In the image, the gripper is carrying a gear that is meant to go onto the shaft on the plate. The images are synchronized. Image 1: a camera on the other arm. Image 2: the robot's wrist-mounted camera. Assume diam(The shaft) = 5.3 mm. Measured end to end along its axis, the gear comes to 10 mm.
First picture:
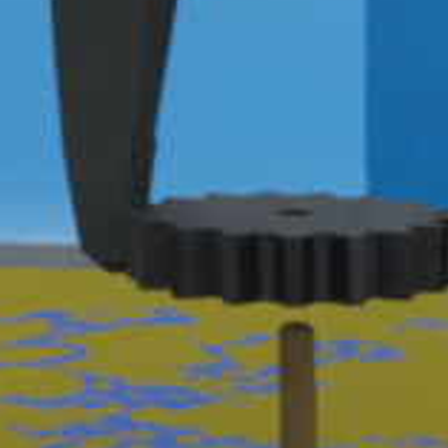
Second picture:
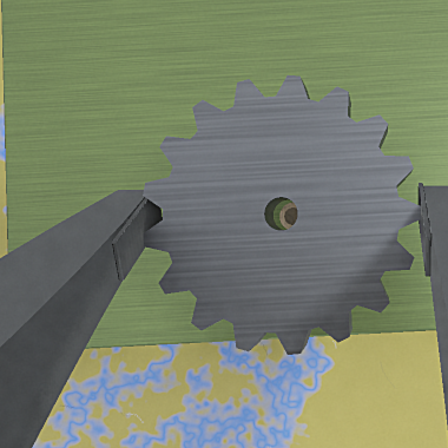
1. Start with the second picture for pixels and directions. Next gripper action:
It's lined up and straight, so guide it straight on.
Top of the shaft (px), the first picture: (296, 323)
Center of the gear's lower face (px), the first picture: (295, 278)
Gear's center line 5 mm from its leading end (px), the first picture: (294, 243)
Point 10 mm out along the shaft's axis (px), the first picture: (295, 254)
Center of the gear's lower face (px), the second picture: (288, 215)
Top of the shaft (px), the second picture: (293, 216)
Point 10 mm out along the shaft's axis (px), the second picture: (285, 214)
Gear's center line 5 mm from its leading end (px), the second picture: (284, 214)
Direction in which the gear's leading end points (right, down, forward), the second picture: [0.01, 0.05, 1.00]
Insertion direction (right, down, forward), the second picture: [0.01, 0.05, 1.00]
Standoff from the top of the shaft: 6.6 mm
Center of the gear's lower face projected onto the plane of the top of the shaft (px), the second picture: (293, 216)
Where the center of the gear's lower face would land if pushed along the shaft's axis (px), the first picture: (296, 323)

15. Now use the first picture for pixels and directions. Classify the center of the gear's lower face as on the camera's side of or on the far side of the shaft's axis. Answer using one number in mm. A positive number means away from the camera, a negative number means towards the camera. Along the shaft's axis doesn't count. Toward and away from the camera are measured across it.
0.0
